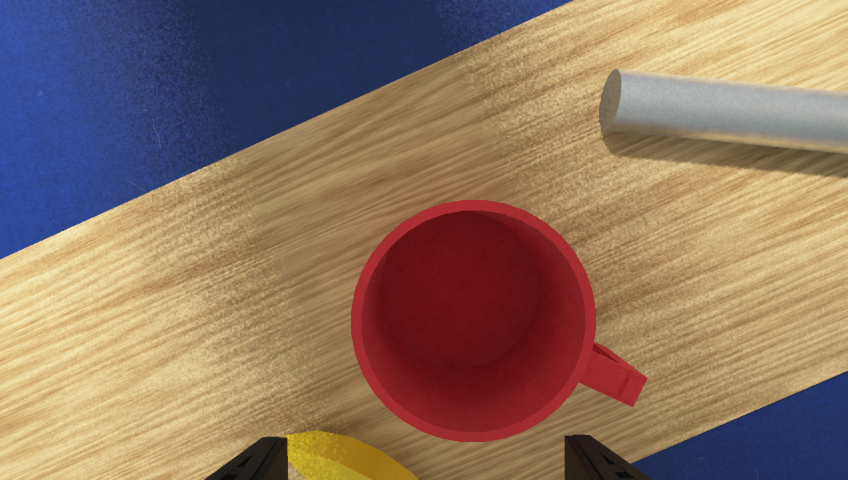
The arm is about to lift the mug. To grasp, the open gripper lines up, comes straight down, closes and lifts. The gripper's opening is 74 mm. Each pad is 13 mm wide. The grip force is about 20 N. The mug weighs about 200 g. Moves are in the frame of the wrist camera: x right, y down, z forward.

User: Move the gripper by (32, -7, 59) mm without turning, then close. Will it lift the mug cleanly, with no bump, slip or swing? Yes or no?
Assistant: No

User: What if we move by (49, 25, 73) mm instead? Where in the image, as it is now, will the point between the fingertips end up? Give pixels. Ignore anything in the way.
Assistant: (544, 443)

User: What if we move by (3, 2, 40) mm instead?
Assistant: (434, 417)

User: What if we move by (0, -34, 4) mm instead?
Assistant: (426, 329)

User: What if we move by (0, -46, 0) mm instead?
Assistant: (426, 289)
